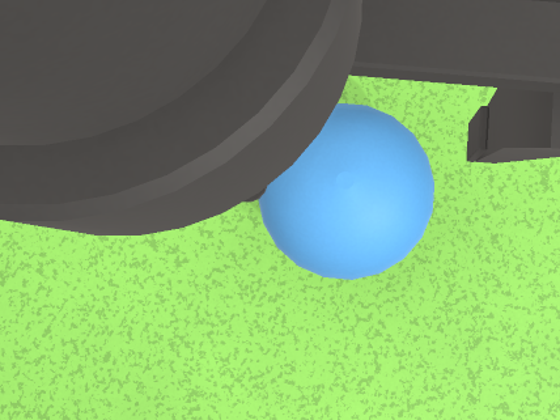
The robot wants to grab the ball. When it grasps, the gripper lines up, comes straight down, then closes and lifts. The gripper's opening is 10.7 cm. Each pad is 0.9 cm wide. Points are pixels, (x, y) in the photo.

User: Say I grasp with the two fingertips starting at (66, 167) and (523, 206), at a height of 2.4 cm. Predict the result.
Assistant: It's held firmly, and lifts cleanly.
